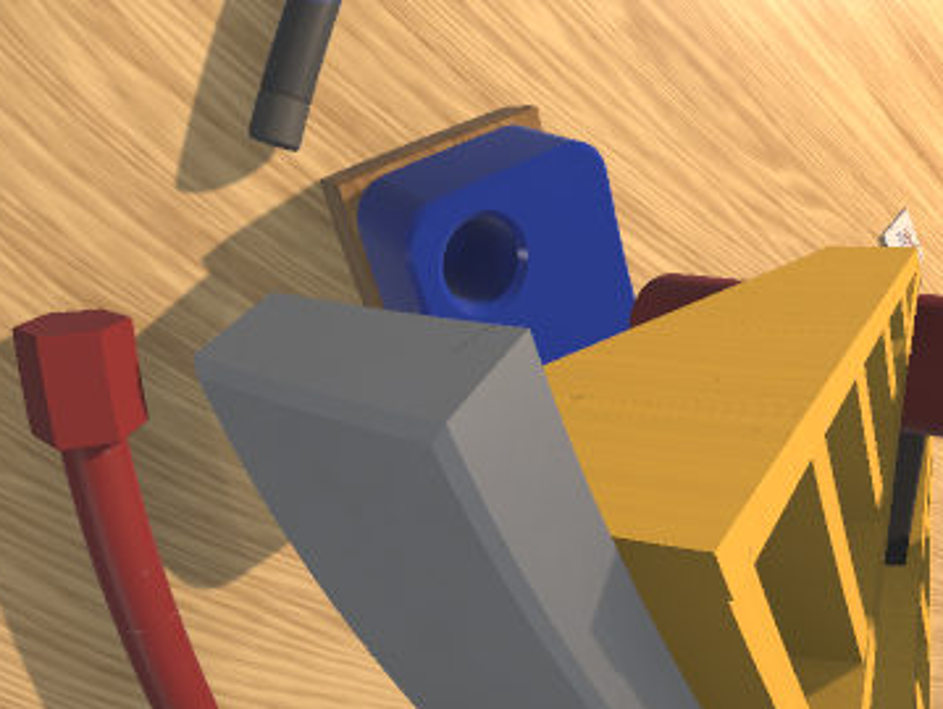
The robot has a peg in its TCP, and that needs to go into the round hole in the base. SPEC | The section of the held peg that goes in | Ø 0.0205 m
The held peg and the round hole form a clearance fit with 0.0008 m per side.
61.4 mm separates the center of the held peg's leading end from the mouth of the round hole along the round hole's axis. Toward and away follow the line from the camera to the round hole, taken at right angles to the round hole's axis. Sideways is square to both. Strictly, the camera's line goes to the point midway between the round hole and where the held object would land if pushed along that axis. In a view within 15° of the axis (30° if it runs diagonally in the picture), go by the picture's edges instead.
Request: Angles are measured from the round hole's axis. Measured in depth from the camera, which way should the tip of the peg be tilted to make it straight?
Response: Toward the camera
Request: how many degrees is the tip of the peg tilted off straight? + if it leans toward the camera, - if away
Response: -8°
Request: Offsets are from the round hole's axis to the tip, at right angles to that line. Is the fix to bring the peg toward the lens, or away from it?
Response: Toward the lens, 5.7 mm.
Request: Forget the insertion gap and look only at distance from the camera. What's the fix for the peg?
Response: Move it toward the camera.
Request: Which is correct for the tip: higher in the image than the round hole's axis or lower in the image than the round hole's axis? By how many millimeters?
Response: higher, 5.3 mm
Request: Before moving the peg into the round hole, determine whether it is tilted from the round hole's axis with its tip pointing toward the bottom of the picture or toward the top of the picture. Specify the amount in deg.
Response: down, 8 degrees
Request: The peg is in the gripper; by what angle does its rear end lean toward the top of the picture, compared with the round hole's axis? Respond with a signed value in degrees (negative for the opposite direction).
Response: 8
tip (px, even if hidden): (665, 325)
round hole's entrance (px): (485, 264)
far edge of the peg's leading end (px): (695, 337)
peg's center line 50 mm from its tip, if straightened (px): (874, 406)
